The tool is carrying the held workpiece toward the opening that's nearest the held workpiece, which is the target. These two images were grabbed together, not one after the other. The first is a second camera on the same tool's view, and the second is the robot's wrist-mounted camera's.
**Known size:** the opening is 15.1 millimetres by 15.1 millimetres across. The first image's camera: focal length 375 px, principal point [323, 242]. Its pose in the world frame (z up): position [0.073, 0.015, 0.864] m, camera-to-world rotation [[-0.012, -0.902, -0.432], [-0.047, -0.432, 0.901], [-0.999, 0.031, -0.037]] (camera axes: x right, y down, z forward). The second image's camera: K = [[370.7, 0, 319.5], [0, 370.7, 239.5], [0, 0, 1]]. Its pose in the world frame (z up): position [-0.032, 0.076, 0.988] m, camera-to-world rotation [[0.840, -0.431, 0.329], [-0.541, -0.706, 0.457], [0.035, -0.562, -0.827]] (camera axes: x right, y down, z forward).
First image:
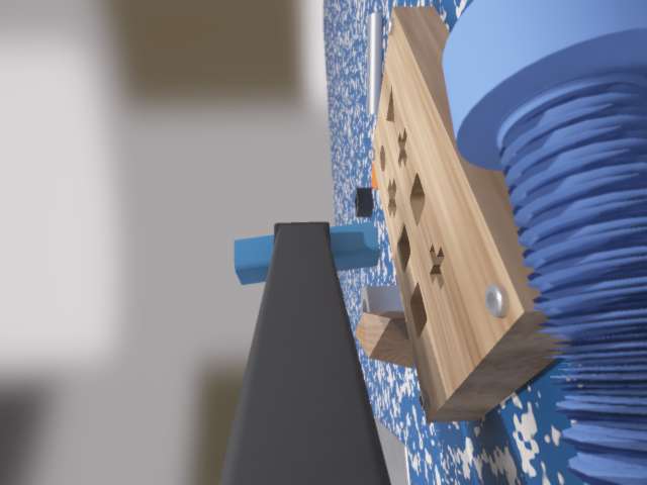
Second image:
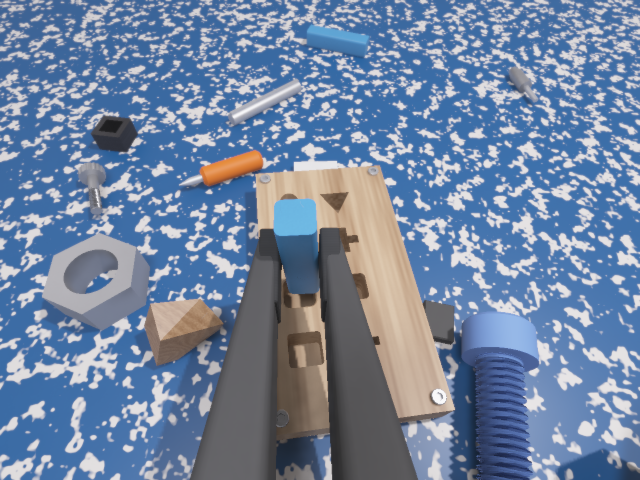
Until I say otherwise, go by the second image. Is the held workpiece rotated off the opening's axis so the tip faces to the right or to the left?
Right
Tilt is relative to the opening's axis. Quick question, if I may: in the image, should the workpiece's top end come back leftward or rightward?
It should come back 3° rightward.
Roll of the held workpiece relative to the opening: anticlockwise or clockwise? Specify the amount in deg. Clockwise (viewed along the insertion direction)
5° clockwise
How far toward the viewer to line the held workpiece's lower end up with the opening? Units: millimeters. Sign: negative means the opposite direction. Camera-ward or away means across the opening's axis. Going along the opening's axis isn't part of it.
0.8
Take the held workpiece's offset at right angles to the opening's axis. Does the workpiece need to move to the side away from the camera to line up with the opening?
No
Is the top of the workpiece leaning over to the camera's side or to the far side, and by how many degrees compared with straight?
To the camera's side, 5 degrees.
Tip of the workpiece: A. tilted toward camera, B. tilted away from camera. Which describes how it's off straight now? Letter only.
B
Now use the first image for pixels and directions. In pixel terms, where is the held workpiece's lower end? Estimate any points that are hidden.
[374, 243]
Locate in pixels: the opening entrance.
[403, 247]
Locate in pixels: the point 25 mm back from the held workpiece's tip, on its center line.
[310, 252]
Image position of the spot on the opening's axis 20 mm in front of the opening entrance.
[352, 249]
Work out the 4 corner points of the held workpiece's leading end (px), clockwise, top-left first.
[372, 218], [380, 248], [377, 268], [370, 239]
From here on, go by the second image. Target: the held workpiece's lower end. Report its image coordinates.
[303, 279]
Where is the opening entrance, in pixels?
[299, 292]
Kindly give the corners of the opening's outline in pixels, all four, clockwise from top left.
[282, 279], [312, 276], [316, 304], [284, 308]
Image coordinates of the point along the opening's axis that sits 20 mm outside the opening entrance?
[298, 271]
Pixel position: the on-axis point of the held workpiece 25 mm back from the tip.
[300, 254]
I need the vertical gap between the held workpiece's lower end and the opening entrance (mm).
11.5
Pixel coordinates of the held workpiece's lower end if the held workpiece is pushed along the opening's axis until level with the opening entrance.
[303, 290]
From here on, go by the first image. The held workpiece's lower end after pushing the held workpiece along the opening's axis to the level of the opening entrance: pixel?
[404, 242]
